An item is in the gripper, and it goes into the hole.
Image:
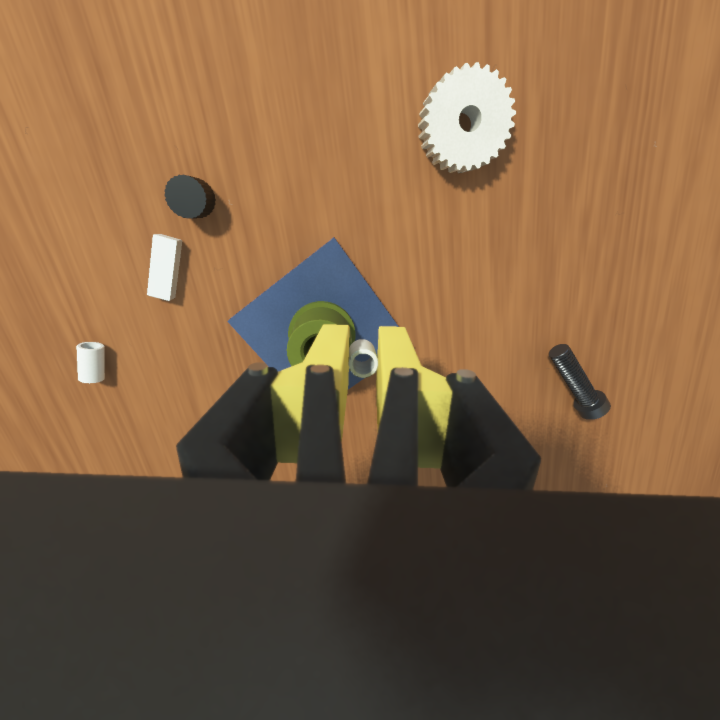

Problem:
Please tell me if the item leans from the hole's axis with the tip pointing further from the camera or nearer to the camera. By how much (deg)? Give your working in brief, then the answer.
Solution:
Tip at x=361, y=352
10 mm back along its center line: x=362, y=359
If it were straight, that would be at x=363, y=362
The difference has a component of 2.9 px nearer to the camera
At about 2.62 px/mm, that's 2.9 / 2.62 = 1.1 mm
Its back end leans asin(1.1 / 10) = 6° that way, so its tip points further from the camera
So: 6 deg further
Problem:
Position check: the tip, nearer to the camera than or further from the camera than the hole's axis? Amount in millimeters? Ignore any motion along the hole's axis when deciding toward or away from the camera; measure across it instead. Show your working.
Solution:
Tip at x=361, y=352, hole at x=320, y=352
Gap along the axis ≈ 8.3 mm
Pushed straight in, it lands at x=360, y=345
Its miss has a component of 5.8 px nearer to the camera
Scale that way ≈ 2.35 px/mm
Offset = 5.8 / 2.35 = 2.5 mm
So: 2.5 mm nearer
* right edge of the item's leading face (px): x=375, y=352
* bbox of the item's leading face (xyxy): [348, 339, 375, 365]
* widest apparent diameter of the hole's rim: 33 px
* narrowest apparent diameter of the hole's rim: 31 px
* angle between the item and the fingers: 10 deg
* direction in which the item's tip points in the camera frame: [-0.04, -0.26, 0.96]
